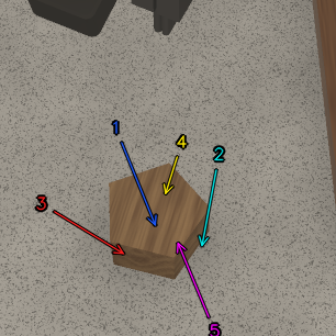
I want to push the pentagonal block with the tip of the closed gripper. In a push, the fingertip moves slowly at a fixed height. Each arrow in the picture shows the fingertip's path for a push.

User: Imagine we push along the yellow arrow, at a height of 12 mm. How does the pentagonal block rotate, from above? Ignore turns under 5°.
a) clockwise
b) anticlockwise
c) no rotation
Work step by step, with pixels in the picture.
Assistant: The push goes from [177, 156] to [165, 193].
In the picture, it goes mostly down.
The center of mass is at [155, 222].
The push's line passes through the center of mass.
Pushing down, through the center of mass, slides it with almost no turn.
Answer: c
